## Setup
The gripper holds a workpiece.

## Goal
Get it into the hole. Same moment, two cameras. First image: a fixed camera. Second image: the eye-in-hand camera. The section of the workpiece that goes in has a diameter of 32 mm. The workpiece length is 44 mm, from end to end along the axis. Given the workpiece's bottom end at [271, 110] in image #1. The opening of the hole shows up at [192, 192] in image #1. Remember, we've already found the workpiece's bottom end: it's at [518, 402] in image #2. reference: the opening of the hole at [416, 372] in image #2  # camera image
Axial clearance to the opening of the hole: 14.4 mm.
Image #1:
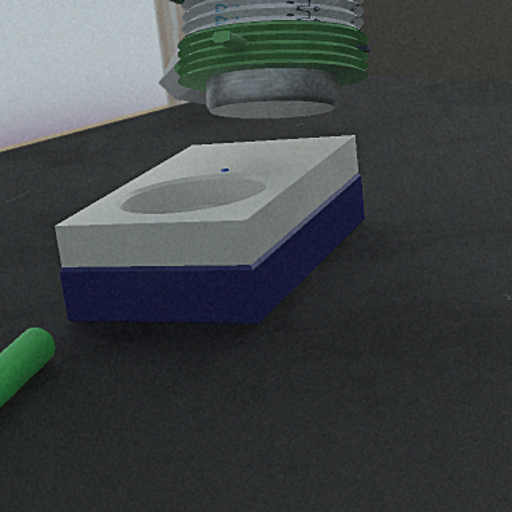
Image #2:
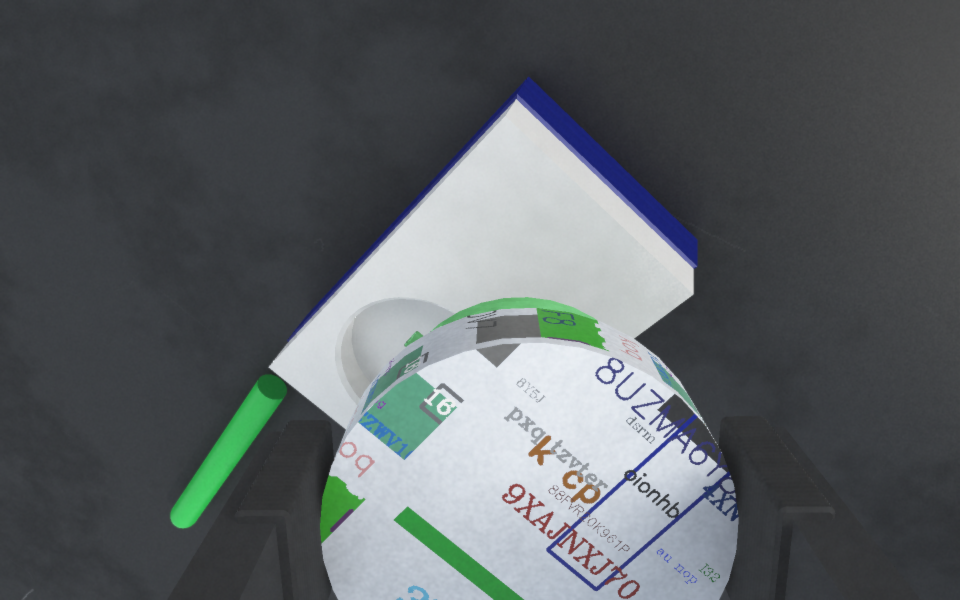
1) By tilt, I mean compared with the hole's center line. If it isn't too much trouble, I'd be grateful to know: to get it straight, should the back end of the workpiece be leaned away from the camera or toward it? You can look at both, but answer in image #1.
Toward

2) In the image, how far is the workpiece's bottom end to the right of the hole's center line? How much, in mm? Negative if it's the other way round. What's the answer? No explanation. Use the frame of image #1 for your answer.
21.4

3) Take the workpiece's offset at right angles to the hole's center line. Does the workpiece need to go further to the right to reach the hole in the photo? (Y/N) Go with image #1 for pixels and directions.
N

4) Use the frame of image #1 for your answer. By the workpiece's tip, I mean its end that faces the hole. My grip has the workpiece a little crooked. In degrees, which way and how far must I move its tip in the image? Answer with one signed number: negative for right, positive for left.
-6.7°

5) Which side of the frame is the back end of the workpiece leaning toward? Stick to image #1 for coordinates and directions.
Right

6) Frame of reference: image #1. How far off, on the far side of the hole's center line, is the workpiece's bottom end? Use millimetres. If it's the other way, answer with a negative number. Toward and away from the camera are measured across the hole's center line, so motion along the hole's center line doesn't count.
14.7
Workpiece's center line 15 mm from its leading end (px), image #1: [271, 48]
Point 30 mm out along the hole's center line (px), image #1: [175, 67]
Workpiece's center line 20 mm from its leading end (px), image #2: [522, 453]
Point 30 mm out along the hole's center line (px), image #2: [368, 466]
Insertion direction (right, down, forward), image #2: [0.23, -0.50, 0.84]
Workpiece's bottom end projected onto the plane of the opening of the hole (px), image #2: [531, 359]
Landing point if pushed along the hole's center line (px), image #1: [278, 167]
